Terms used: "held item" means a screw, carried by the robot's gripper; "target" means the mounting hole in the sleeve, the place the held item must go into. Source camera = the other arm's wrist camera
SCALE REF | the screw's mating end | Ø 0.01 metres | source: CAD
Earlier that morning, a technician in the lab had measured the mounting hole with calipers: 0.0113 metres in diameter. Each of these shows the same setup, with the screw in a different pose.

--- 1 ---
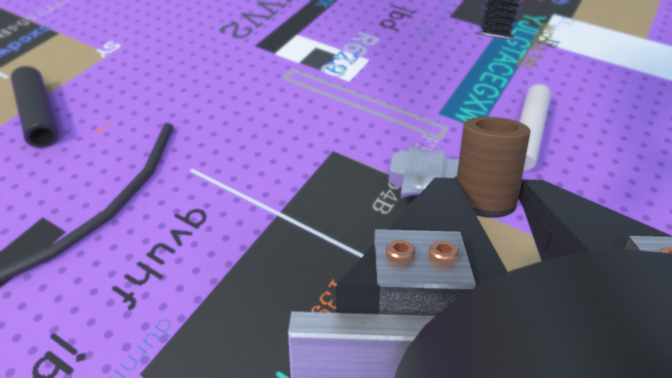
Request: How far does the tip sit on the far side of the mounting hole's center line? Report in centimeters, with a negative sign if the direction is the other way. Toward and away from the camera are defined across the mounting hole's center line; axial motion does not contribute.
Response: -0.68
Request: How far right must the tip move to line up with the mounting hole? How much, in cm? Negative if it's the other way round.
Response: 0.39
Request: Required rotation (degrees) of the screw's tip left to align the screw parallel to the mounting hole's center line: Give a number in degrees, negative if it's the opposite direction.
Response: -5.5

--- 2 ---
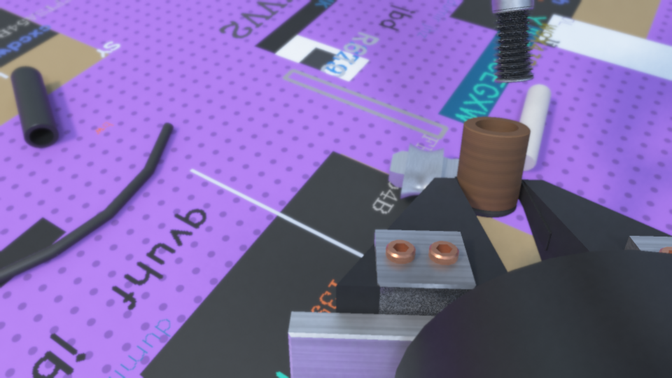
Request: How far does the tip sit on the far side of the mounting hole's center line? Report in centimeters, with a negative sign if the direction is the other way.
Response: -0.33
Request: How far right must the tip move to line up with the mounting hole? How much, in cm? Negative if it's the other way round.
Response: -0.24
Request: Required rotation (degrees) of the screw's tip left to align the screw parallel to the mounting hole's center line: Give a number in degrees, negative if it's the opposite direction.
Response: 10.0

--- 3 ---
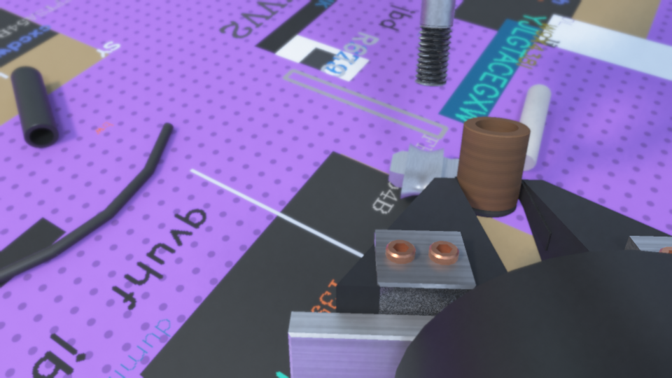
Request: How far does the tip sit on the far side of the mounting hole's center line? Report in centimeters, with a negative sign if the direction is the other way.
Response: 1.75
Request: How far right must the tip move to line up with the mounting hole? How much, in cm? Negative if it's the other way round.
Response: 1.99
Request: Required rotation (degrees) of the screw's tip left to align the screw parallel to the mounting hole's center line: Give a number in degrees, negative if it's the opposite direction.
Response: 0.0

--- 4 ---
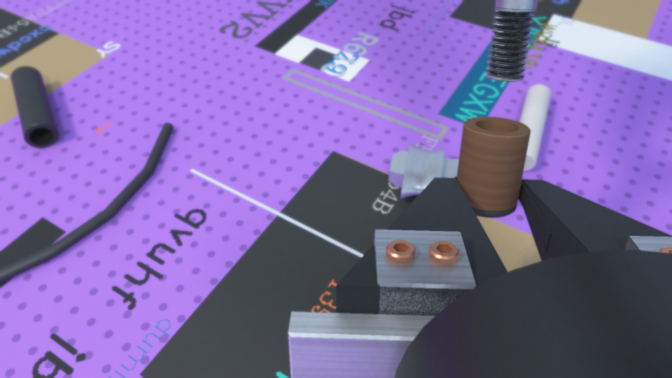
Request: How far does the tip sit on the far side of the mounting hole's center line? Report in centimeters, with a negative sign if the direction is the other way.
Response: 0.00
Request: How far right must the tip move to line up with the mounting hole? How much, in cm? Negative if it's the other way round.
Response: 0.00
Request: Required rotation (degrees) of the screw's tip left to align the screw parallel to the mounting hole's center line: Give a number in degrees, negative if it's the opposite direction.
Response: 0.0

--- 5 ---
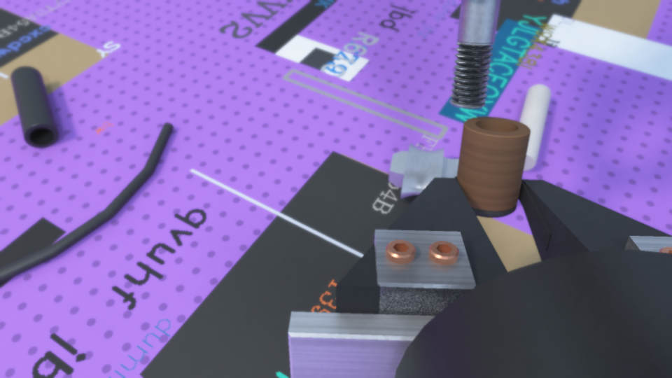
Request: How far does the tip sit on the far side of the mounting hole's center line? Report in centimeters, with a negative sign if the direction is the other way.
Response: 0.46
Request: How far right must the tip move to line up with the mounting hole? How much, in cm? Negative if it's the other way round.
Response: 0.86
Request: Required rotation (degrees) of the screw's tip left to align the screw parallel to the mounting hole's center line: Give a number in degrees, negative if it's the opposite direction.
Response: 0.0

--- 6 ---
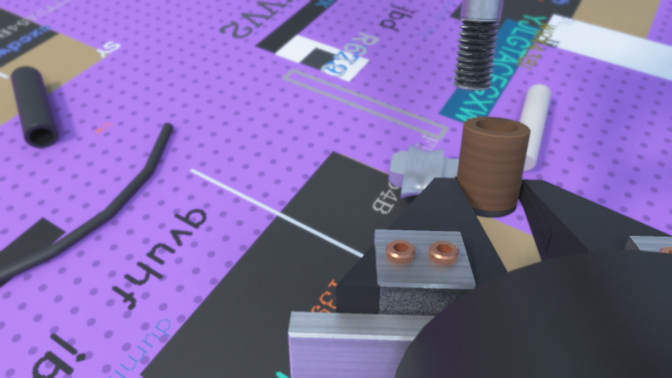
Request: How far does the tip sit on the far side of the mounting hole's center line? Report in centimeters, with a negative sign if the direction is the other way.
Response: -0.29
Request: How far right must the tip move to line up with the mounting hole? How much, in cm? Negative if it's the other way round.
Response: 0.79
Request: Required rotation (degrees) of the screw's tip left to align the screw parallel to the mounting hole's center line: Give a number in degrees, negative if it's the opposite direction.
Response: 0.0

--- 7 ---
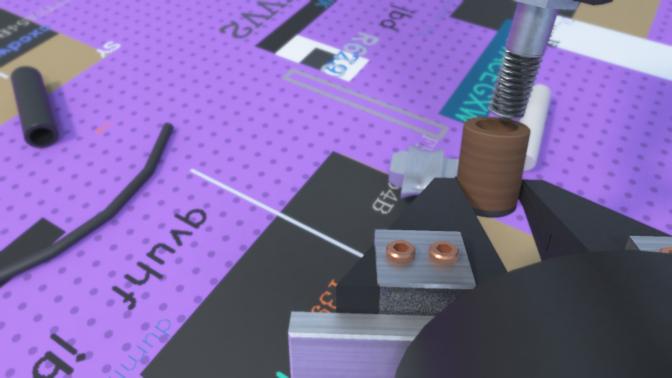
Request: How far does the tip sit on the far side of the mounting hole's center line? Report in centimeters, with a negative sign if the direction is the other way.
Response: 0.25
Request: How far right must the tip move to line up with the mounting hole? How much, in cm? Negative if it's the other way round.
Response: -0.18
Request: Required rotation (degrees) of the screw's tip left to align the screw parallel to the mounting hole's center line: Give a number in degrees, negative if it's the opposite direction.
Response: -7.1

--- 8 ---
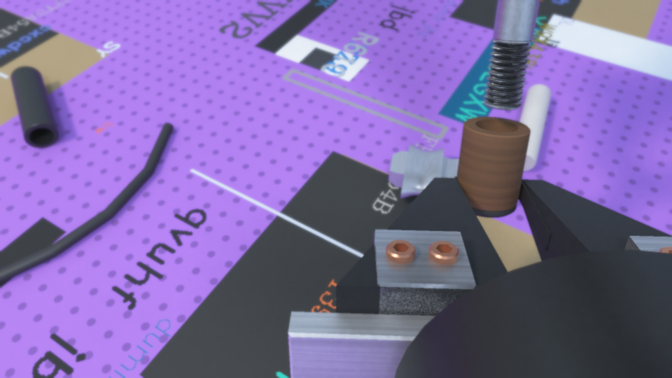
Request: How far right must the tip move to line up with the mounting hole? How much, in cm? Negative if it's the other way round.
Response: -0.05
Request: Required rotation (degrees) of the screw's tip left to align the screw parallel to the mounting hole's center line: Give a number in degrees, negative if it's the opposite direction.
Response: 0.0
